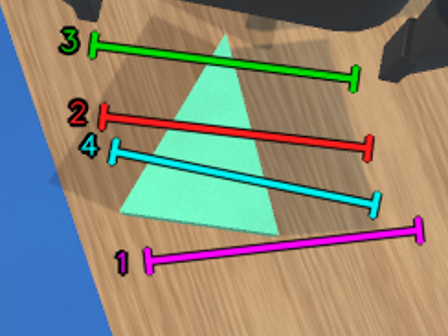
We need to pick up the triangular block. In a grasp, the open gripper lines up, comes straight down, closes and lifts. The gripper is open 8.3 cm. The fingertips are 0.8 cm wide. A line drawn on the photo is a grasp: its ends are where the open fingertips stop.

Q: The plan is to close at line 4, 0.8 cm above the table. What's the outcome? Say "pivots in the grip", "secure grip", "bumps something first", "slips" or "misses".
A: secure grip
